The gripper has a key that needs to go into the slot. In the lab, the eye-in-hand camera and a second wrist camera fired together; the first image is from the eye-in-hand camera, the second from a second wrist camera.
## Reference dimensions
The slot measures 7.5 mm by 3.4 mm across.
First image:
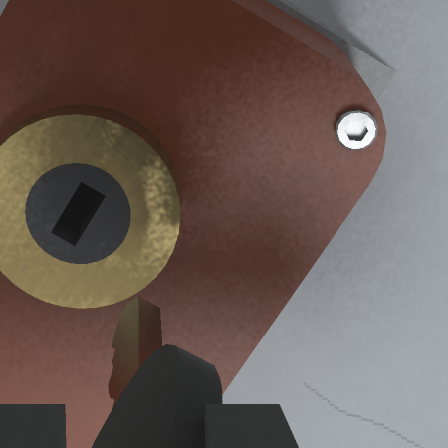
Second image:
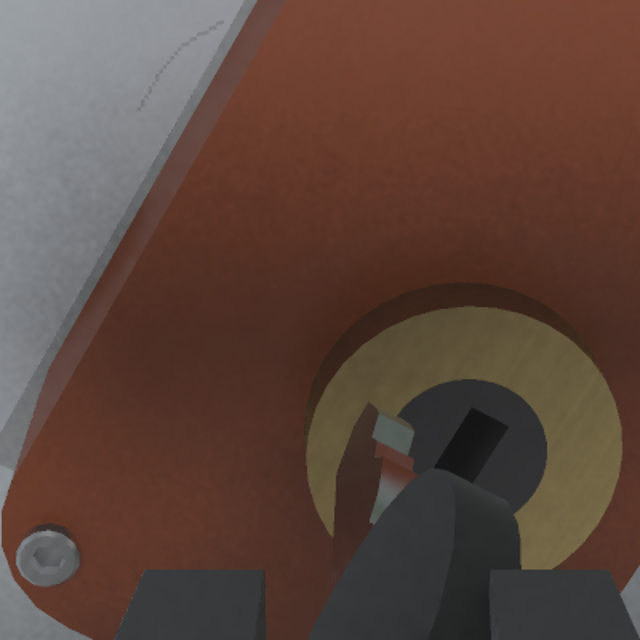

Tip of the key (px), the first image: (134, 315)
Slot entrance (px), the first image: (77, 214)
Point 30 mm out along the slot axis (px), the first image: (38, 324)
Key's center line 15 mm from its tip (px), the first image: (134, 380)
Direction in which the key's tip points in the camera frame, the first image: [0.00, -0.28, 0.96]
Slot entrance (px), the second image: (465, 455)
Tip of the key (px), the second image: (378, 422)
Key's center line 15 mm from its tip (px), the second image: (378, 527)
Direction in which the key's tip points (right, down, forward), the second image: [0.00, -0.28, 0.96]
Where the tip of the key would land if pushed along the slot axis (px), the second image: (368, 363)
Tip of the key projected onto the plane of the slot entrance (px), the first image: (140, 277)
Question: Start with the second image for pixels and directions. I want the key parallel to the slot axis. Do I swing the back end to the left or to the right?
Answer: Right
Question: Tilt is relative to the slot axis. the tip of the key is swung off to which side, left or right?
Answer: right
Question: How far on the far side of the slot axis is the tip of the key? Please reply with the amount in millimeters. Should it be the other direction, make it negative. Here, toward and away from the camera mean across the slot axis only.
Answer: -9.3
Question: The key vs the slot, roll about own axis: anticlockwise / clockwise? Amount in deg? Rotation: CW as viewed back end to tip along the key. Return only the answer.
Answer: 1 degree anticlockwise
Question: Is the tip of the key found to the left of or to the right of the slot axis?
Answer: Left
